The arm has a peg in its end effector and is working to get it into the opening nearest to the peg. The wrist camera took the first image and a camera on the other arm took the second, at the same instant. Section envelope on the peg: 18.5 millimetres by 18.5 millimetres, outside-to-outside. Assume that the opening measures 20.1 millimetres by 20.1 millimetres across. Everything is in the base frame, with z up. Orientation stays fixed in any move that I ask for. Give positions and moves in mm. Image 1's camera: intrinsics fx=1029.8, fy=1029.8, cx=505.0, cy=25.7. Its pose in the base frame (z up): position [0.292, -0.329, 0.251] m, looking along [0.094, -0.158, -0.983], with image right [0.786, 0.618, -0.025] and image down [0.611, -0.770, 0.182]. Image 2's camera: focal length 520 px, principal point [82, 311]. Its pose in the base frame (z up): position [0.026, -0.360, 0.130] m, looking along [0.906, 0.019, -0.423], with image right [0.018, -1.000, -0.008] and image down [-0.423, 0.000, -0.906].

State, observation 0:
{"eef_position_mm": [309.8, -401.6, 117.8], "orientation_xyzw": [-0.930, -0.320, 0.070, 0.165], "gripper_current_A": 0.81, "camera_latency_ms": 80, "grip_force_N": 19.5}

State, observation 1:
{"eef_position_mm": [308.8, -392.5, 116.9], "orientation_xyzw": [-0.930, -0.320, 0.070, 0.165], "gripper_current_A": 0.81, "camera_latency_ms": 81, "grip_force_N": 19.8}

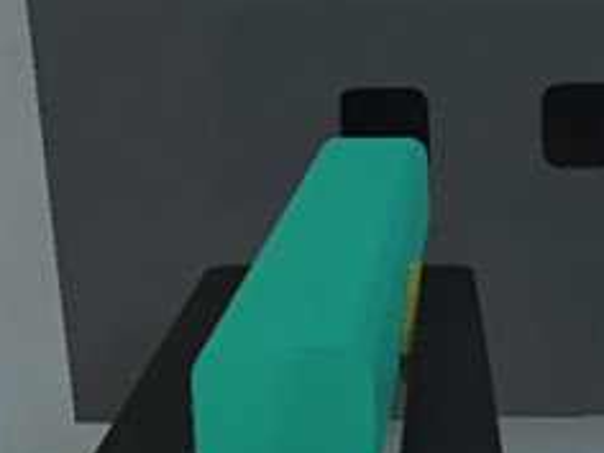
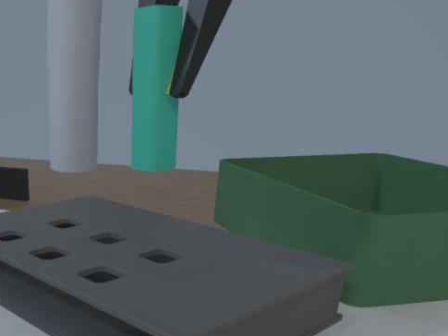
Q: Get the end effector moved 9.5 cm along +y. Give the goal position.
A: [308.8, -297.5, 116.9]

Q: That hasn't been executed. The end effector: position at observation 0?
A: [309.8, -401.6, 117.8]
